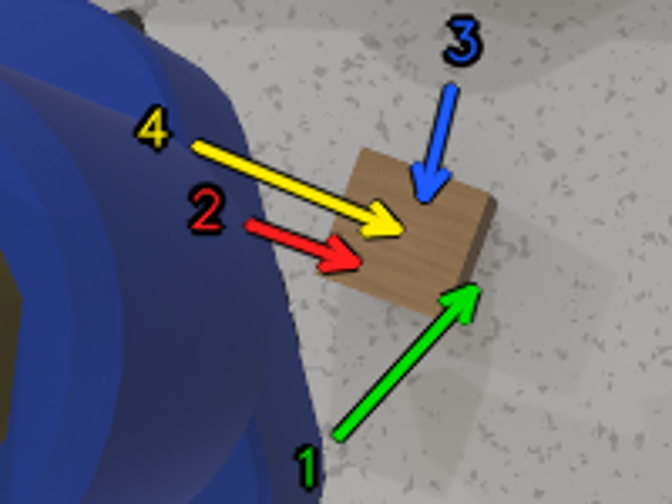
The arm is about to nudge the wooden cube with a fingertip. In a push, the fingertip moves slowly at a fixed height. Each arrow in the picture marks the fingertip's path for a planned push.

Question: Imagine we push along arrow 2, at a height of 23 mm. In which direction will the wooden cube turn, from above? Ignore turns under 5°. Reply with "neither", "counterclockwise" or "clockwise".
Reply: counterclockwise
